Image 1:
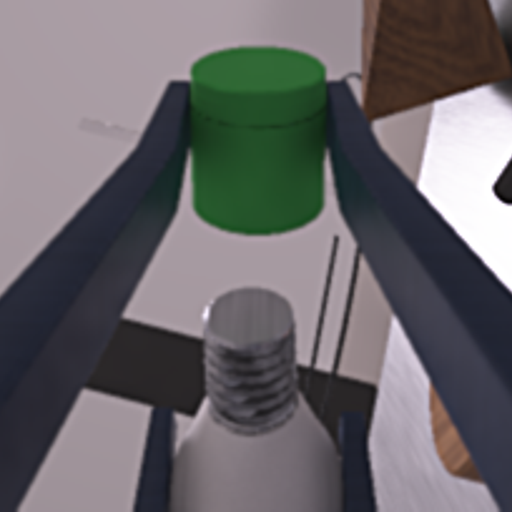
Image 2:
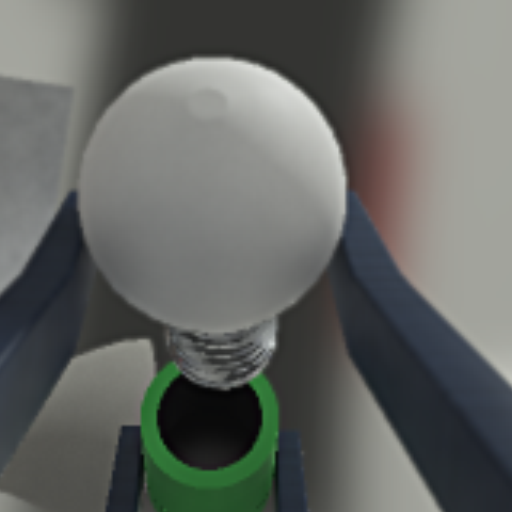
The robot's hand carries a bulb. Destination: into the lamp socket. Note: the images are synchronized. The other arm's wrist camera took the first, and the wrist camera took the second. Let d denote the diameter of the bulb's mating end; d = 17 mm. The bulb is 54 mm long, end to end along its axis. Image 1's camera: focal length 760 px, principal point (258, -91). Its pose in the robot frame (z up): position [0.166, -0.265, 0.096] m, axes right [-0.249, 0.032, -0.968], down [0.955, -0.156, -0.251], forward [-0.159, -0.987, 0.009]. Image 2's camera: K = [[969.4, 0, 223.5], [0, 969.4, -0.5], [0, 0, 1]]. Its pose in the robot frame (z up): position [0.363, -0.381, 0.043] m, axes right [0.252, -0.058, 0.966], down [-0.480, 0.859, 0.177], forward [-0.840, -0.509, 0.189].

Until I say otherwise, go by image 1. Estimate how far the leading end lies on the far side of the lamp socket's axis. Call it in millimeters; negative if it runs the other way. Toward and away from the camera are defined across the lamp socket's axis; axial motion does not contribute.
1.6

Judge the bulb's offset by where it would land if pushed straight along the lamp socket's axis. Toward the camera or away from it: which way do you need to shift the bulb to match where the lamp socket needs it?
Toward

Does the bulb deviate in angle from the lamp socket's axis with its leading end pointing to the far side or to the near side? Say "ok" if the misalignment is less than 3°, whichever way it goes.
ok

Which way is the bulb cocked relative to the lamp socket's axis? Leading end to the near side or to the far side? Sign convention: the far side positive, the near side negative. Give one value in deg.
0

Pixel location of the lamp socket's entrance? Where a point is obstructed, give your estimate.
(258, 198)

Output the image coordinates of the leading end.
(248, 313)

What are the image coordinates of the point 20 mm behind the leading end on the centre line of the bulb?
(253, 413)

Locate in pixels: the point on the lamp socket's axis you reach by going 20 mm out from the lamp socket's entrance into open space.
(258, 303)

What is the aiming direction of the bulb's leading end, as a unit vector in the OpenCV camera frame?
[-0.04, -0.99, -0.13]

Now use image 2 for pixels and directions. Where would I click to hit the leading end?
(221, 338)

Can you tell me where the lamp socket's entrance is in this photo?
(209, 415)

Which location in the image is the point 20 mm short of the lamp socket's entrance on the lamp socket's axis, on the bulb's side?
(209, 357)

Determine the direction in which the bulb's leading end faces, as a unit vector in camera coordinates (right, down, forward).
[0.03, 0.74, 0.68]

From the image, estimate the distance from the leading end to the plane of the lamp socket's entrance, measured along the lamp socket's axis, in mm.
23.1

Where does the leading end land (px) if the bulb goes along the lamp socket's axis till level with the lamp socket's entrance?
(220, 406)

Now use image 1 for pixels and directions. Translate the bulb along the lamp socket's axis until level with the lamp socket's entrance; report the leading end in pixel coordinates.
(248, 194)
